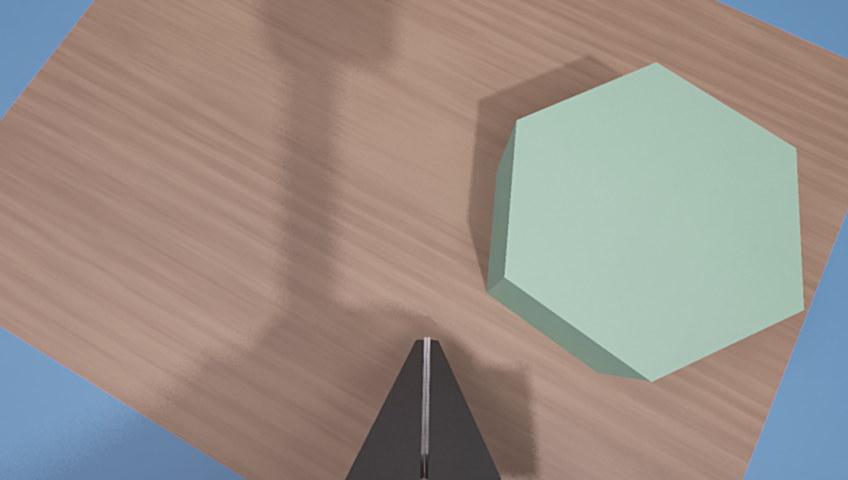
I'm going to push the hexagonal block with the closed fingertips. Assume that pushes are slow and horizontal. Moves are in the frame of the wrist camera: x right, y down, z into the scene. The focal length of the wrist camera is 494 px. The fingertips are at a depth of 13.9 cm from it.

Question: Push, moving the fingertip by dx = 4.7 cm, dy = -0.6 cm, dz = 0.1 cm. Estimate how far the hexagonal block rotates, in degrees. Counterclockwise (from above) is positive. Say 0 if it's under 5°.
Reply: 17
